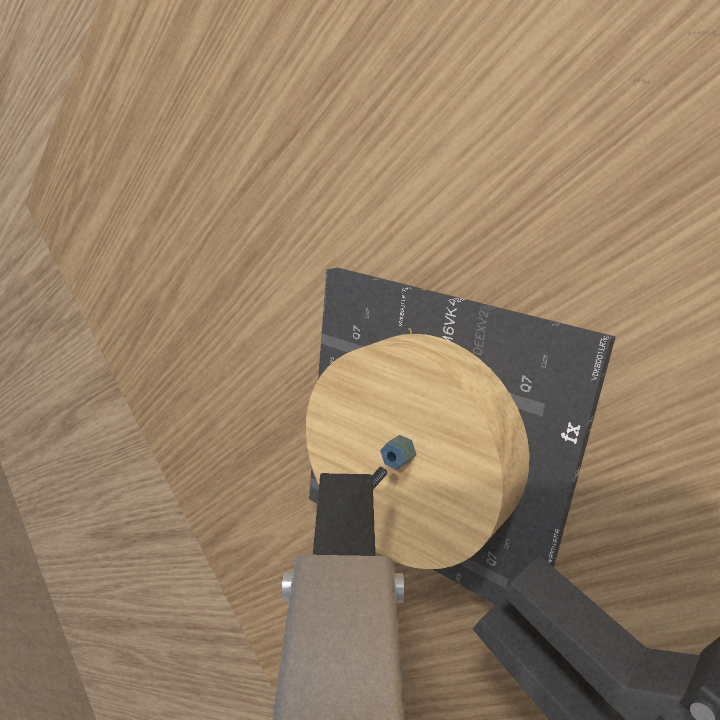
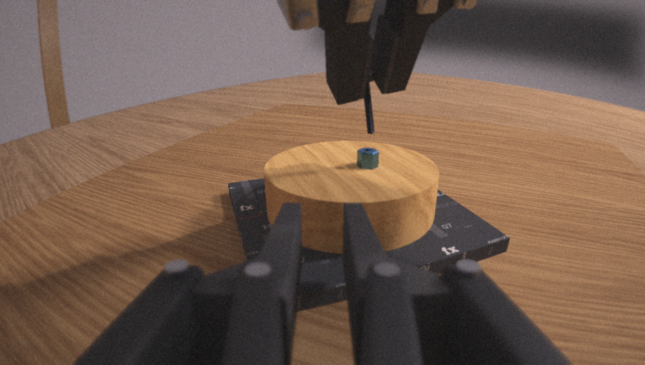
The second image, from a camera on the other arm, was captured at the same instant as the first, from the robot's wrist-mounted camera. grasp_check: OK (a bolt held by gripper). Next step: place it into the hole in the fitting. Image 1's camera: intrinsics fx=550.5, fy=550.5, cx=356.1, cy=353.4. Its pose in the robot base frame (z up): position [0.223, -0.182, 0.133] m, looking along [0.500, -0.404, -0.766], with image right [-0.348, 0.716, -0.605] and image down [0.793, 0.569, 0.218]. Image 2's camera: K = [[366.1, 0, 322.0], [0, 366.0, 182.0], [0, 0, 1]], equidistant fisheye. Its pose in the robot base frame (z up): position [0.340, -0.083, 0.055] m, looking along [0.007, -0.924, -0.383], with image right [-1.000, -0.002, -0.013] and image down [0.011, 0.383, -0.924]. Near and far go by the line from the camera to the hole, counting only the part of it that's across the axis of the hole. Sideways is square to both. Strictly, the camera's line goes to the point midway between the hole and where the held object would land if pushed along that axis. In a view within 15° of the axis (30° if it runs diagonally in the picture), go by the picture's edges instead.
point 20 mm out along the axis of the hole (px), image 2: (369, 100)
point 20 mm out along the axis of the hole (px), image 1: (349, 484)
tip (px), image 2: (371, 132)
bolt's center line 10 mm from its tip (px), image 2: (368, 108)
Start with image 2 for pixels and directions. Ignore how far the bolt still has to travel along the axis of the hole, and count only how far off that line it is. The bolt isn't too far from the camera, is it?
No, it isn't.
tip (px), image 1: (383, 470)
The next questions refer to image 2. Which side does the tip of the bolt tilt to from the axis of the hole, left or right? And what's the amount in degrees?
right, 6.7 degrees
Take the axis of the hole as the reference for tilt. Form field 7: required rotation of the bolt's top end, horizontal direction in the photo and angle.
Right, 6.7°
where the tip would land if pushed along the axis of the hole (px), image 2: (370, 151)
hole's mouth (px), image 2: (368, 150)
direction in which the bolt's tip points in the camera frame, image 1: [0.54, -0.40, 0.74]
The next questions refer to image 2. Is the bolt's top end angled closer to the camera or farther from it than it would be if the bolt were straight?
It's angled closer to the camera.
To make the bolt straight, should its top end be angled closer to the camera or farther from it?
It should be angled farther from the camera.
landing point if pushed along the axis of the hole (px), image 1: (398, 460)
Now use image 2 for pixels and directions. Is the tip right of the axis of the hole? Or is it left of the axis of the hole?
right
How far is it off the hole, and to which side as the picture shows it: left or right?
1 mm to the right
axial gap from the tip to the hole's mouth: 8 mm
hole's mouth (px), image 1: (391, 456)
